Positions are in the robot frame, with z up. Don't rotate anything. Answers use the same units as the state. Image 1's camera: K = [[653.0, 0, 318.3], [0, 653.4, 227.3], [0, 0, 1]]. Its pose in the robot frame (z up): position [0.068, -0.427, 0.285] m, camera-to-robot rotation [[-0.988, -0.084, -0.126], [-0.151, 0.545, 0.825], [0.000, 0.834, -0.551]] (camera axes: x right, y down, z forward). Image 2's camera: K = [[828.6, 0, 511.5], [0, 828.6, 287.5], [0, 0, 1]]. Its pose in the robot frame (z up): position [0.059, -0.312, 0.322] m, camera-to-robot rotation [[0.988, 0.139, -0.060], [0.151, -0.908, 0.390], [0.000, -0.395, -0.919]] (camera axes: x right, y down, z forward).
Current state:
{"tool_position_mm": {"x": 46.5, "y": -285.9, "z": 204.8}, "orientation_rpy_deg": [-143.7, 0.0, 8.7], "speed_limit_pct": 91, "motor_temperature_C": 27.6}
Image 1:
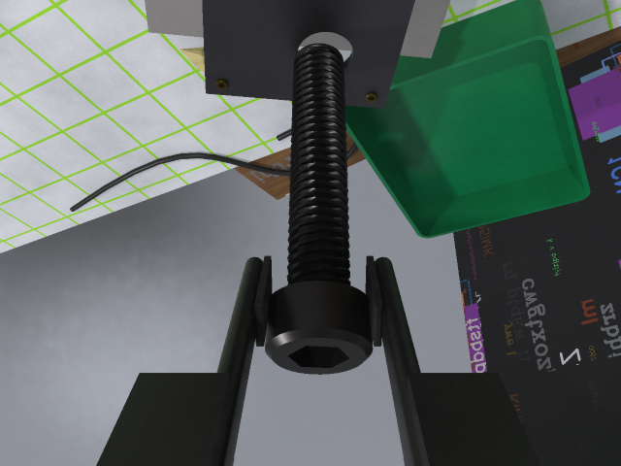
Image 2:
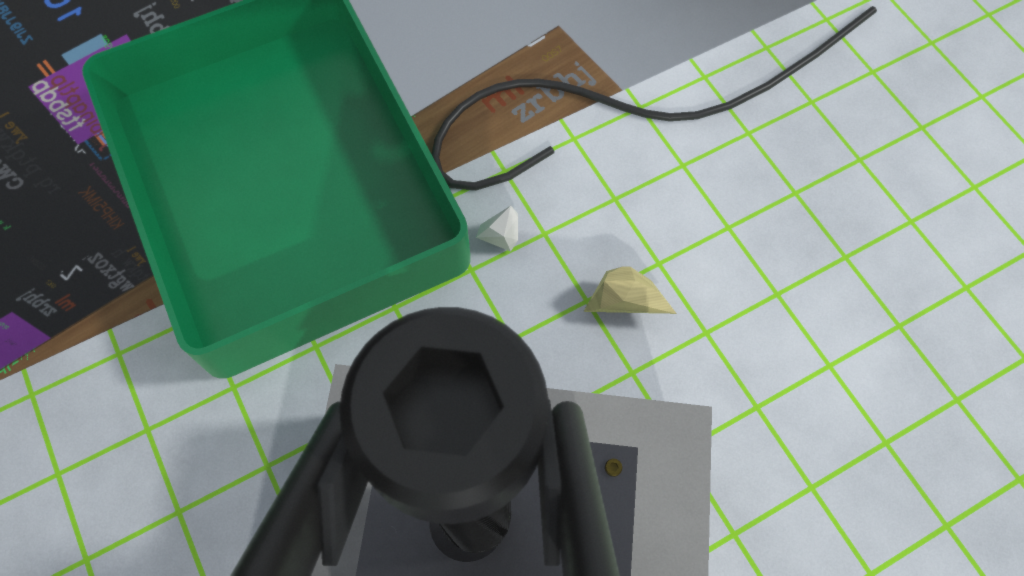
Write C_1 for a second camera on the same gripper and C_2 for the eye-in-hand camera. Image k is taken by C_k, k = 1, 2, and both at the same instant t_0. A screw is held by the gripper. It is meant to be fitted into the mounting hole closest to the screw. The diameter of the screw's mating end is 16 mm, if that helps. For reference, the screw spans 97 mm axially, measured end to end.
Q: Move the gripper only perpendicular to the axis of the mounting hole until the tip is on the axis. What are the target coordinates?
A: {"x": 44.6, "y": -287.0, "z": 204.8}
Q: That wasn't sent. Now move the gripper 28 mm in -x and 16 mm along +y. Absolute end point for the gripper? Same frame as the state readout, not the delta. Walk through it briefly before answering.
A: Now at {"x": 46.5, "y": -285.9, "z": 204.8}
Move by {"x": -28.0, "y": 16.0, "z": 0.0}
x: 46.5 - 28.0 = 18.5
y: -285.9 + 16.0 = -269.9
z: 204.8 + 0.0 = 204.8
=> {"x": 18.5, "y": -269.9, "z": 204.8}
